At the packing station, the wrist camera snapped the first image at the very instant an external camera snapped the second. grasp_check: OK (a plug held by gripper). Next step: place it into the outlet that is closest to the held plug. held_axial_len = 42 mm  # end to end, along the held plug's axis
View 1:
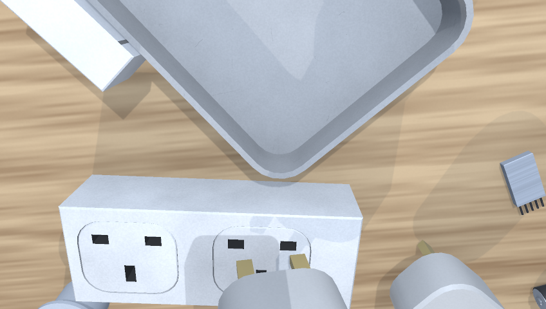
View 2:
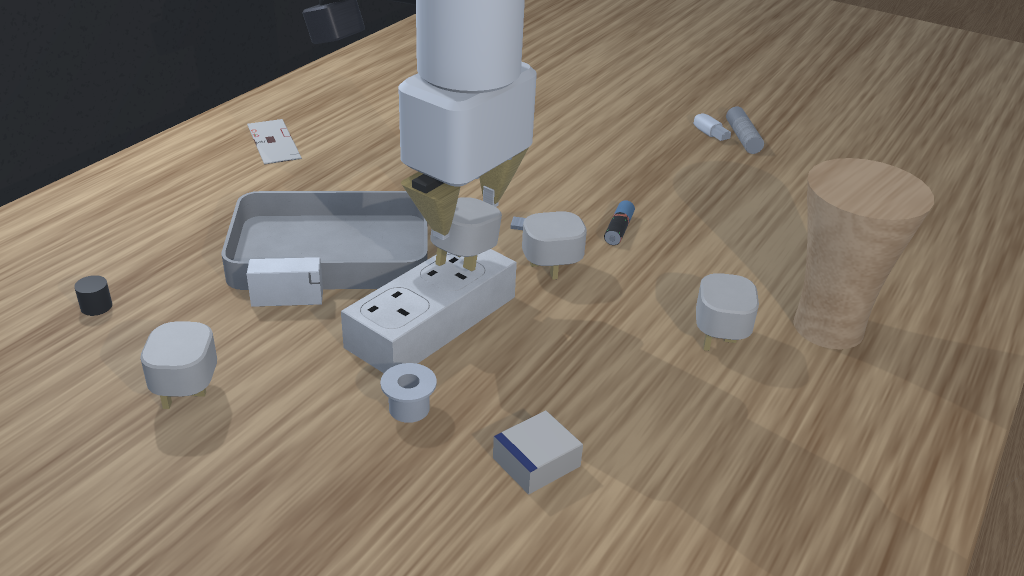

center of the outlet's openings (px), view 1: (261, 263)
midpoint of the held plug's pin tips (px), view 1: (270, 279)
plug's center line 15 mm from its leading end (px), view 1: (277, 304)
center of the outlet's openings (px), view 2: (452, 271)
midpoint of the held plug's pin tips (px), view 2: (460, 265)
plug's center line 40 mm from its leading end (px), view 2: (467, 213)
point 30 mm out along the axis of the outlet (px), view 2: (453, 235)
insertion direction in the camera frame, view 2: [-0.04, 0.81, 0.59]
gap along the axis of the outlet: 5.4 mm
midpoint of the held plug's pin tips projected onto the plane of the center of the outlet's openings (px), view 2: (460, 271)
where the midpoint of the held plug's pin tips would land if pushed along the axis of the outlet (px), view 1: (270, 270)

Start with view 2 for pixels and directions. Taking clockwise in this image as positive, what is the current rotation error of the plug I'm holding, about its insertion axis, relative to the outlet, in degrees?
-2°

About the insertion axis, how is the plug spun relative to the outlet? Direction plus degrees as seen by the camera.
CCW 2°

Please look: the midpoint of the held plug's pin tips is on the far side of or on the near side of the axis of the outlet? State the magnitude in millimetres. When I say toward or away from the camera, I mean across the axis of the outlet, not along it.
far side, 0.8 mm

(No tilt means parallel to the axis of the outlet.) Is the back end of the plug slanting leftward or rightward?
It slants rightward.

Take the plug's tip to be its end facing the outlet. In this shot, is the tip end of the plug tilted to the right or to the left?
It's tilted to the left.

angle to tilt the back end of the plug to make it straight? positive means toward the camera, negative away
+7°

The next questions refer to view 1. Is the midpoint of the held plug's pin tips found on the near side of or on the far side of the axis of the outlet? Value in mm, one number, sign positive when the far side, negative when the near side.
+3.6

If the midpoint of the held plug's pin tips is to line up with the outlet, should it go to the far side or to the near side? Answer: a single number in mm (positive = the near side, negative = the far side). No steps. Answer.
+3.6
